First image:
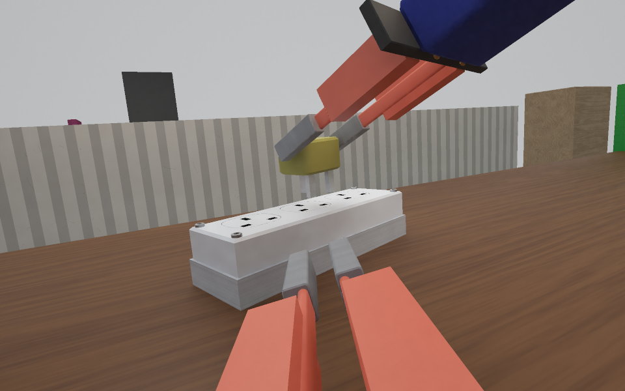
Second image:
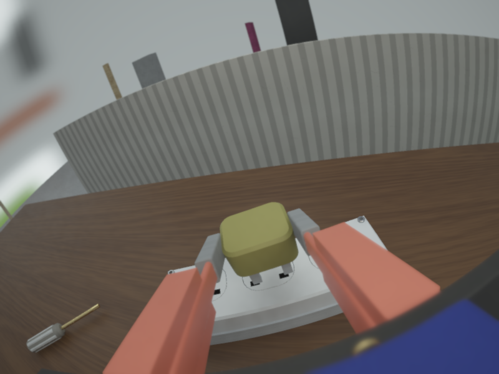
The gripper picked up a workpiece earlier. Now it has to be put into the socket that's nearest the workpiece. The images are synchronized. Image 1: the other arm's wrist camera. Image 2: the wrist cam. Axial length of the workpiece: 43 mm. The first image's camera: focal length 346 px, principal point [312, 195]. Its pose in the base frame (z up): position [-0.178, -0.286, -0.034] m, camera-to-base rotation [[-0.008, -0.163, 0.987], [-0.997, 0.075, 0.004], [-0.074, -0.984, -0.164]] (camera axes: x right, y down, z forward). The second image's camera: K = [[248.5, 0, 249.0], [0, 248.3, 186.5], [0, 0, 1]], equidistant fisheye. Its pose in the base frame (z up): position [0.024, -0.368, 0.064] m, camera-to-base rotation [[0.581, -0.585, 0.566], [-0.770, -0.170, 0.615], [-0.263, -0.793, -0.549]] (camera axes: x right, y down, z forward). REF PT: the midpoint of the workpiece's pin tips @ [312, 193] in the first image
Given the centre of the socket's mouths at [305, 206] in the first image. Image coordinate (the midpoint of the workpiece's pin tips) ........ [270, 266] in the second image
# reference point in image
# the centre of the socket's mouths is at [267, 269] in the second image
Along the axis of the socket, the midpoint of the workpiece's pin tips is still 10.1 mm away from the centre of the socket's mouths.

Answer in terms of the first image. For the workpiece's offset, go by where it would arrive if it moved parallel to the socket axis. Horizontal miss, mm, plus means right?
6 mm

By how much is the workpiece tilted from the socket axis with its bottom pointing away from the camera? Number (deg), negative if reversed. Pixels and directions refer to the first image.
2.2

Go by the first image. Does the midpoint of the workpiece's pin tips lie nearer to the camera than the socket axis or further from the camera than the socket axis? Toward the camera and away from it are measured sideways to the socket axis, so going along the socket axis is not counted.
Nearer

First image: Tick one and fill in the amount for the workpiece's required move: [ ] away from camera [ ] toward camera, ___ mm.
Away from camera, 2 mm

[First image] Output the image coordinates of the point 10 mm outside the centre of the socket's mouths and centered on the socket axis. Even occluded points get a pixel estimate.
[304, 194]

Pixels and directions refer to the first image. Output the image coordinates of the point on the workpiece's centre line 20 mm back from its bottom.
[310, 168]

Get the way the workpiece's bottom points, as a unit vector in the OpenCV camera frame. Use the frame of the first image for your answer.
[0.08, 0.98, 0.20]

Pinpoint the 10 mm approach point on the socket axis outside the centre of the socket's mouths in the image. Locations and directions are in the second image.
[264, 261]

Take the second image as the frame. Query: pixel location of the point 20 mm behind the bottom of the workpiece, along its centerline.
[263, 249]

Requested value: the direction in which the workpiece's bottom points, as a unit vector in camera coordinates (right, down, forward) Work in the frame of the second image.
[0.29, 0.77, 0.56]

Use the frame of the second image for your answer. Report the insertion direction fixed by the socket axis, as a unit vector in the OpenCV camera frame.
[0.26, 0.79, 0.55]

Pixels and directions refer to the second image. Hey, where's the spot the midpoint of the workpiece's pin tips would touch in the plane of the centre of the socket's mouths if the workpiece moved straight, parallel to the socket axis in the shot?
[273, 273]

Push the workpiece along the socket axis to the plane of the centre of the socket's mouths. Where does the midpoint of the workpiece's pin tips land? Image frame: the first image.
[313, 206]

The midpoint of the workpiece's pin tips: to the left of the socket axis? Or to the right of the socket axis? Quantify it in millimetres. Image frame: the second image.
3 mm right

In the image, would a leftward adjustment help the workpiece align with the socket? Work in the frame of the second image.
Yes
